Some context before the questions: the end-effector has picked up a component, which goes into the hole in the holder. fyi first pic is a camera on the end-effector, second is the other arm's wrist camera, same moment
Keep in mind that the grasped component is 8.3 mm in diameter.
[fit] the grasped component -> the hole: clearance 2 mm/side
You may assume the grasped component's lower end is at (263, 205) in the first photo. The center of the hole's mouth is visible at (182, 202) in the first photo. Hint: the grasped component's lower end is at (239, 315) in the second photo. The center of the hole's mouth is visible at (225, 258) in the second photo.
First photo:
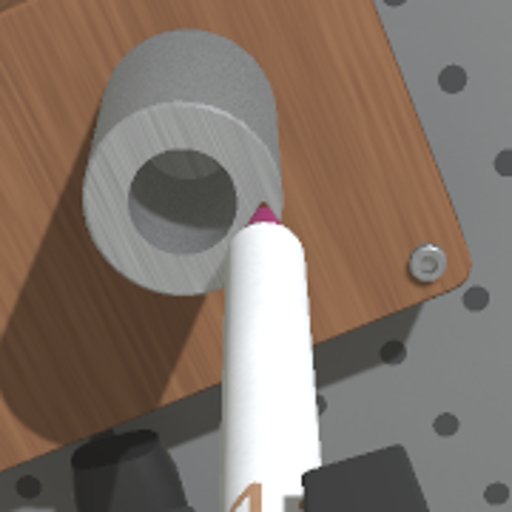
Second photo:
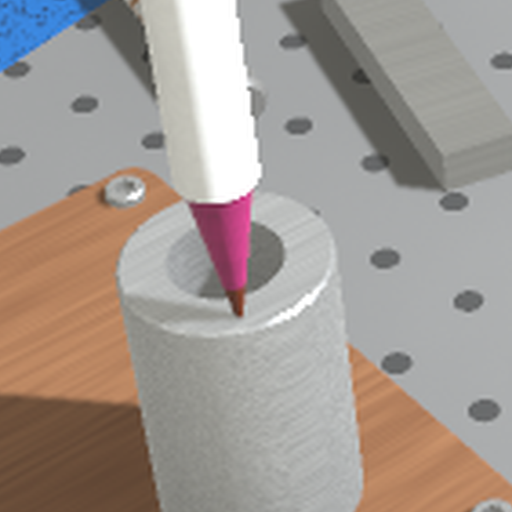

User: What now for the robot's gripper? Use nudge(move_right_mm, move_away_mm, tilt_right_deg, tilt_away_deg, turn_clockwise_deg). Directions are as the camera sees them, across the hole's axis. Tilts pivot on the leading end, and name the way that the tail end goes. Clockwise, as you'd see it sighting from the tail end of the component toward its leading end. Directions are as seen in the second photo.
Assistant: nudge(-0.5, 9.1, 0, 0, 0)
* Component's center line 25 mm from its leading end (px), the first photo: (265, 284)
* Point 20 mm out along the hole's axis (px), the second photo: (201, 106)
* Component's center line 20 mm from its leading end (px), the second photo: (213, 161)
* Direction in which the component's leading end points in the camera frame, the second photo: [0.03, 0.78, 0.63]
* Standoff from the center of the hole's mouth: 0 mm
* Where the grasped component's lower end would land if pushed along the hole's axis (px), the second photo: (239, 316)
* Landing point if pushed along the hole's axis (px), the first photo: (263, 204)
